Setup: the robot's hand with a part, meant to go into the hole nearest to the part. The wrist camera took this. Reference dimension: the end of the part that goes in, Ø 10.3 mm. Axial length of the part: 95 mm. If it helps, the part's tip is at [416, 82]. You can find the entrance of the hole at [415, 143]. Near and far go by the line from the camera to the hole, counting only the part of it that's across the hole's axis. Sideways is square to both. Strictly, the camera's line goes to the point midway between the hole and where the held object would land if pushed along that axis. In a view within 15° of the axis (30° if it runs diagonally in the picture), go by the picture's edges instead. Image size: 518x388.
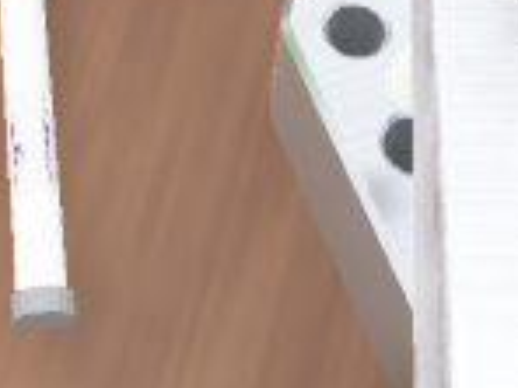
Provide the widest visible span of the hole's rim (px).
64 px
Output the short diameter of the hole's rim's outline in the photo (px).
55 px
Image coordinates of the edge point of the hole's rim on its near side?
[405, 169]
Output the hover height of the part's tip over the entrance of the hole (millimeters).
26 mm
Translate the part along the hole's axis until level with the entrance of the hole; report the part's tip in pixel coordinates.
[395, 142]
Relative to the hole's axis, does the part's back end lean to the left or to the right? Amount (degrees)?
Can't tell exactly from this view: probably between 7° left and 29° right. A closer look or another angle would help.
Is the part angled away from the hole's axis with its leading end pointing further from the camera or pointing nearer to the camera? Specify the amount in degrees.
Can't tell exactly from this view: probably between 15° nearer and 21° further. I'd look again from closer, or from another side.
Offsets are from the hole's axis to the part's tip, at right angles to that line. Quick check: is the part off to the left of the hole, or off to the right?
It's off to the left.
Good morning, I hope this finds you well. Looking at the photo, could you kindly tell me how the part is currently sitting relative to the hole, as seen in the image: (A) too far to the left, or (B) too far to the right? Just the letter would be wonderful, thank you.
A
